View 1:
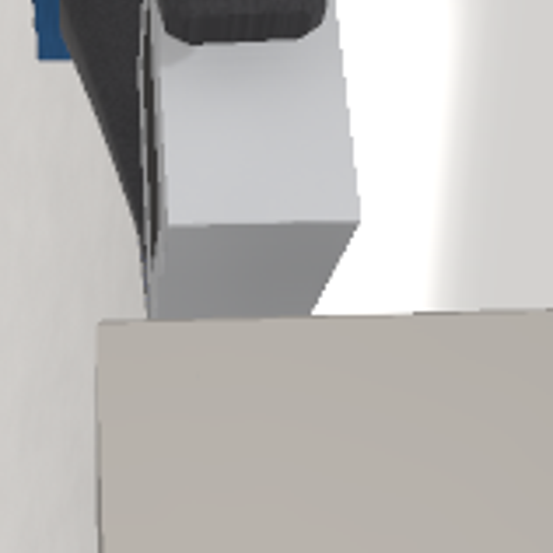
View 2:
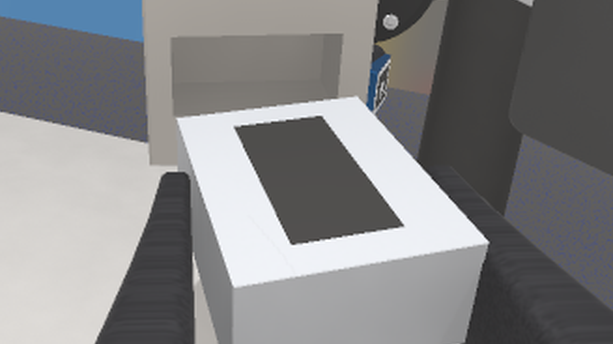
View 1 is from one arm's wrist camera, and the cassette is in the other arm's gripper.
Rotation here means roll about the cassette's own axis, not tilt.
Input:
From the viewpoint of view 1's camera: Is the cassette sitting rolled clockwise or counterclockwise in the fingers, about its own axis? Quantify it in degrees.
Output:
0.0°
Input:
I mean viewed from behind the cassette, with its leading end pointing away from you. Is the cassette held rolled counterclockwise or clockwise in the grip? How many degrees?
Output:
0.0°
